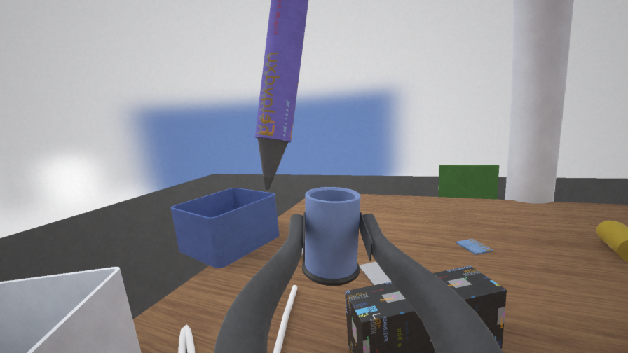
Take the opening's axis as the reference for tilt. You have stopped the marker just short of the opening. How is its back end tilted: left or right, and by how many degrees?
Right, 7°

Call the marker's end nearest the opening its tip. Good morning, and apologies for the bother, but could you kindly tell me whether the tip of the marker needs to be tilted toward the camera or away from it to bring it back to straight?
Away

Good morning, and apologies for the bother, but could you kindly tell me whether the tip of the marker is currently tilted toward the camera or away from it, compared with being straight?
Toward

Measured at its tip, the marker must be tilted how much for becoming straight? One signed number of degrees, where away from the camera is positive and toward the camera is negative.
+9°

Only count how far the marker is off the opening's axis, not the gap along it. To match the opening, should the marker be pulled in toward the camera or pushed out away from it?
Pushed out

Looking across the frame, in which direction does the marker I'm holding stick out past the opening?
To the left.
